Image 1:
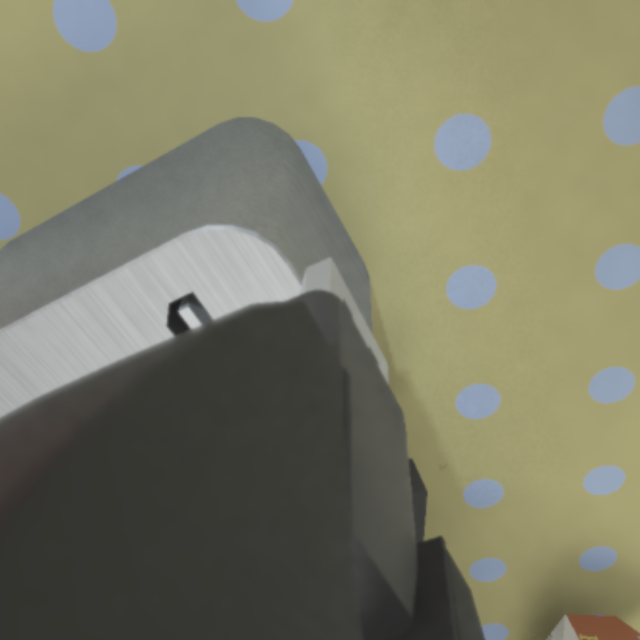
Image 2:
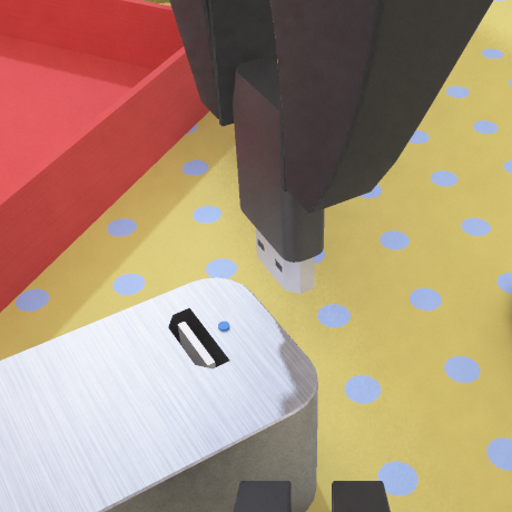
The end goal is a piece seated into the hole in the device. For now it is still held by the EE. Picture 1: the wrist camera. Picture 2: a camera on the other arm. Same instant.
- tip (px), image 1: (340, 319)
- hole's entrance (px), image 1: (210, 349)
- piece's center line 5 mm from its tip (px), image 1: (340, 346)
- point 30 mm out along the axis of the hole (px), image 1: (171, 539)
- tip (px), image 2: (282, 269)
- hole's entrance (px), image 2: (195, 339)
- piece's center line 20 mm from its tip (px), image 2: (279, 172)
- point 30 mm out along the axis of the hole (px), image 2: (174, 194)
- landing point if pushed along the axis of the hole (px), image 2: (282, 298)
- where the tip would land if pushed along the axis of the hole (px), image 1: (341, 285)
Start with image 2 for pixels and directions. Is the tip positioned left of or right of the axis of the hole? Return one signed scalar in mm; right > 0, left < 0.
+15.6
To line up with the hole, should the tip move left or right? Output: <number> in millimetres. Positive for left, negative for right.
+15.6
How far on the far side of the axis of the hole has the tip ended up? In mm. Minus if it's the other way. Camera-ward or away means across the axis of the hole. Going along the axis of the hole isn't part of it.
+8.1
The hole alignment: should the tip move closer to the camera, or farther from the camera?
closer
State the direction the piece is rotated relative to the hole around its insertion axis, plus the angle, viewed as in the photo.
clockwise, 2.4°
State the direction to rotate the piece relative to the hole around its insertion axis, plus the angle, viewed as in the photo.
counterclockwise, 2.4°
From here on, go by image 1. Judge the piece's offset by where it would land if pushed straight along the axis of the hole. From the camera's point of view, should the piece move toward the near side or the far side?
Toward the far side.
